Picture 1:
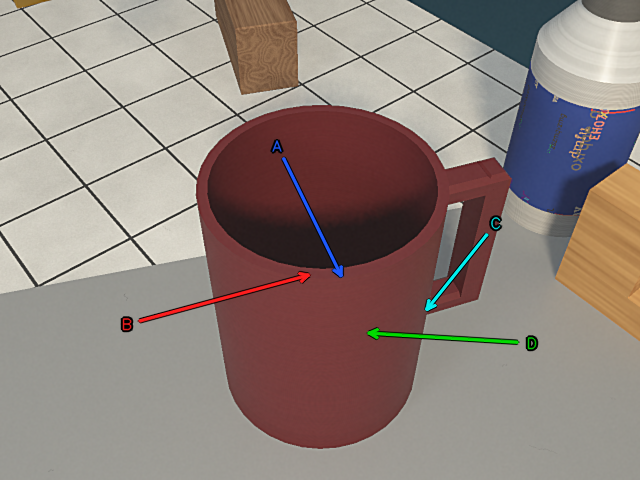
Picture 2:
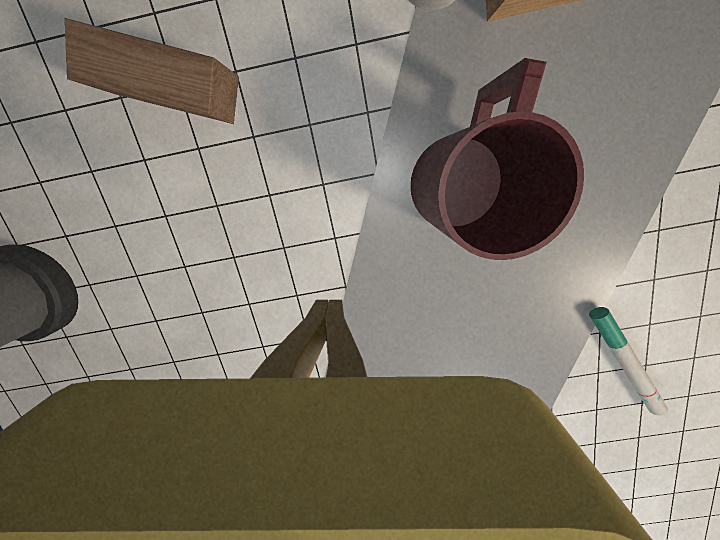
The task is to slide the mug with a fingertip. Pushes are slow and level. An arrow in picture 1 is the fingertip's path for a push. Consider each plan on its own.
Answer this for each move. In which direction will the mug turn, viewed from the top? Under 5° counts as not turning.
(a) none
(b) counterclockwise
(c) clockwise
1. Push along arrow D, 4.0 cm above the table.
c
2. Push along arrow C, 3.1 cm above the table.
c
